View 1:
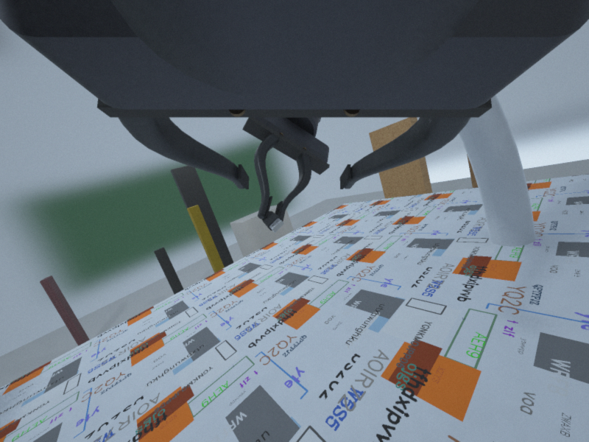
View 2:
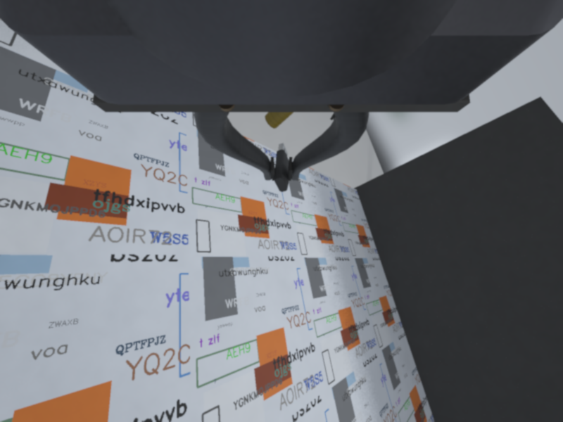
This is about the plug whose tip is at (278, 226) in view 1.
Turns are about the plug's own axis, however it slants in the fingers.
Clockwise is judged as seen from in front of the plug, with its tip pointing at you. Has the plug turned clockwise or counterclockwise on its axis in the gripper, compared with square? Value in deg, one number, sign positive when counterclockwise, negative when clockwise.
-21
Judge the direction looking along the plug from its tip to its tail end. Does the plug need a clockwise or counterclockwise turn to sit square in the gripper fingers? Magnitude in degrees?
counterclockwise, 21 deg
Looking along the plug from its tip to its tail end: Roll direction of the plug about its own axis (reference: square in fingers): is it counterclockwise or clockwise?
clockwise
